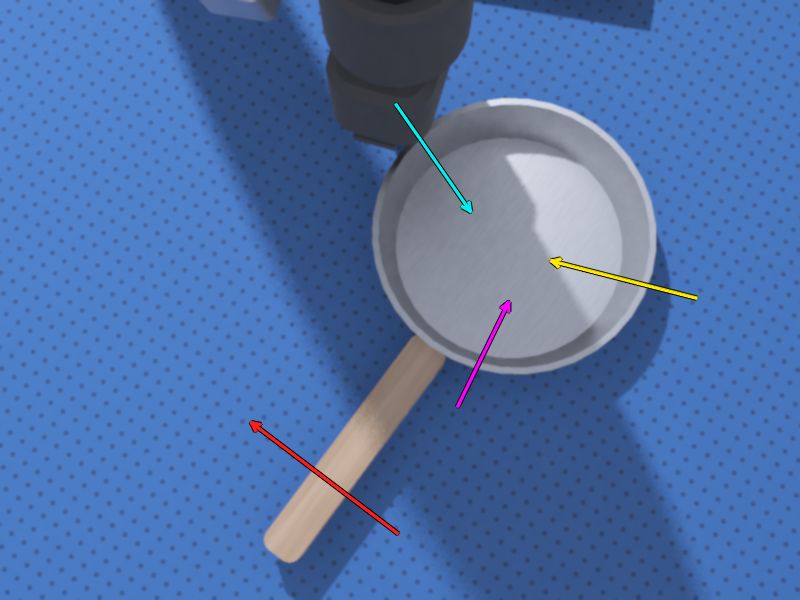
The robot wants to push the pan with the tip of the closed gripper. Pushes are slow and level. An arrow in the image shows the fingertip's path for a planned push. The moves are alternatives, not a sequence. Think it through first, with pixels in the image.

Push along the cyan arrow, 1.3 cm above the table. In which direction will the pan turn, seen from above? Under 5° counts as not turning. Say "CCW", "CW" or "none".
Center of mass: (498, 258)
Path: (396, 104) to (470, 211)
Looking along the push, its line passes 0.2 cm left of the center of mass.
That leaves almost no lever to turn it.
Answer: none

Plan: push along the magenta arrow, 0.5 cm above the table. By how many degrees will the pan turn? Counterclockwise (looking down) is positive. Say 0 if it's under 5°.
Center of mass: (498, 258)
Path: (457, 406) to (508, 302)
Looking along the push, its line passes 1.6 cm right of the center of mass.
Pushing on the right turns it counterclockwise.
Answer: 12
